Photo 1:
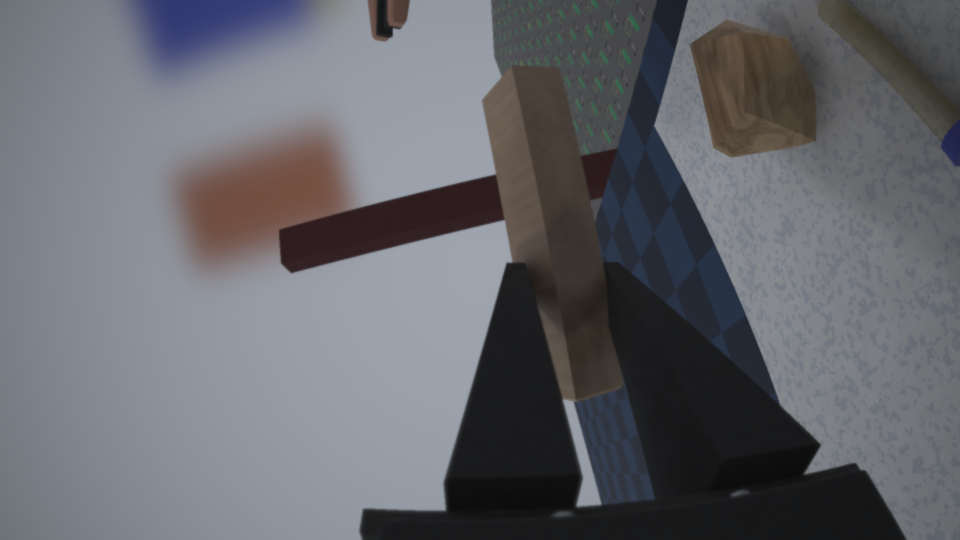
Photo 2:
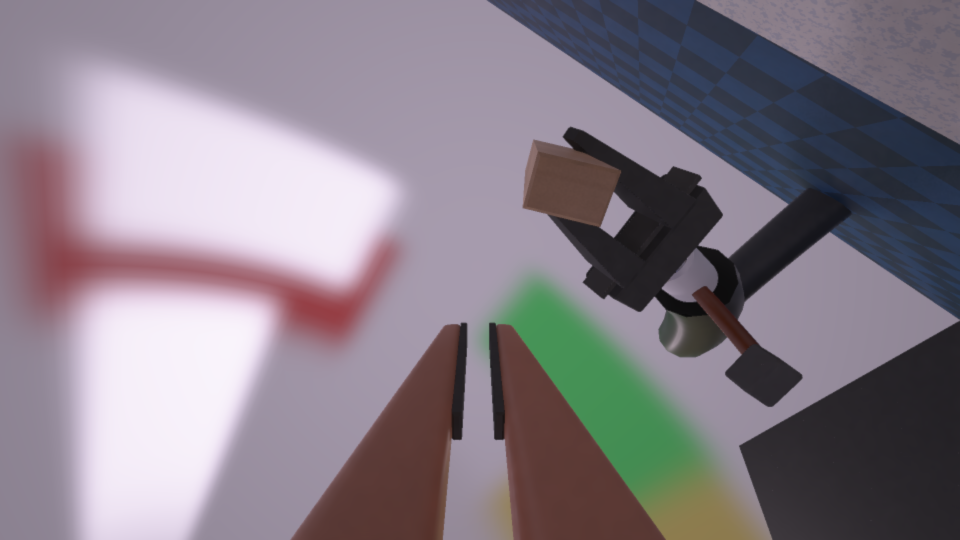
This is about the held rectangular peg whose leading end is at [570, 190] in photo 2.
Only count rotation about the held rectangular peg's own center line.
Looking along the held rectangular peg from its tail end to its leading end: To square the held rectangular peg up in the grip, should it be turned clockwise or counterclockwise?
Counterclockwise

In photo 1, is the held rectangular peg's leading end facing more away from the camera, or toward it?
Away
